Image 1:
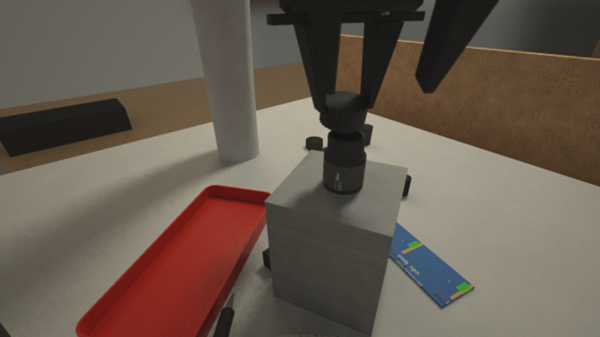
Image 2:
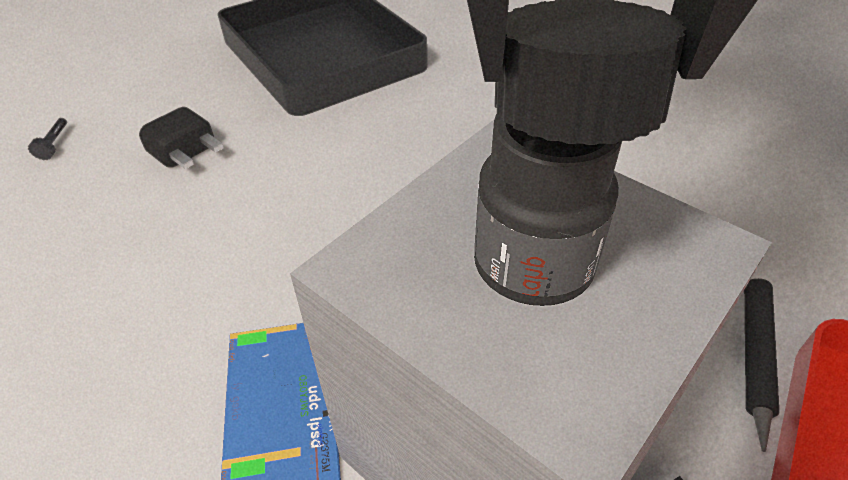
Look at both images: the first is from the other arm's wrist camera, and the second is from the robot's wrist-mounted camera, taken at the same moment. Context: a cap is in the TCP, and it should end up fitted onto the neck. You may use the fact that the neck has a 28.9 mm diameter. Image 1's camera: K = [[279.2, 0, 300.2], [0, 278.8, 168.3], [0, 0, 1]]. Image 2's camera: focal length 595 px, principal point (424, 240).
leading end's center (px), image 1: (341, 120)
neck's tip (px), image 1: (346, 134)
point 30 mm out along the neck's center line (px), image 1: (349, 95)
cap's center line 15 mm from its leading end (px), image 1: (344, 102)
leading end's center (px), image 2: (578, 105)
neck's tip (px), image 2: (558, 124)
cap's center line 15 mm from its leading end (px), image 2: (587, 32)
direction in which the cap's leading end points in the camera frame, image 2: [0.04, 0.80, 0.60]
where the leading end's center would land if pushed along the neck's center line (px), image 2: (571, 140)
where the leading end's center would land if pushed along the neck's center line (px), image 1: (340, 131)
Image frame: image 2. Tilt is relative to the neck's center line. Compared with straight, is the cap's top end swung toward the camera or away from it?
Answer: The top end is swung away from the camera.
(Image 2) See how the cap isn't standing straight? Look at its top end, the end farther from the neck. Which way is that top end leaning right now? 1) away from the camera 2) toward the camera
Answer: 1
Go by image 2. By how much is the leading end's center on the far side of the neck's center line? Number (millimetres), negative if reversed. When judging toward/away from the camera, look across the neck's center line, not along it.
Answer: -5
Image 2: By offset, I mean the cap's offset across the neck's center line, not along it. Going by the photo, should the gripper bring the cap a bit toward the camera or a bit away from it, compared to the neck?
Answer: A bit away from the camera, 5 mm.
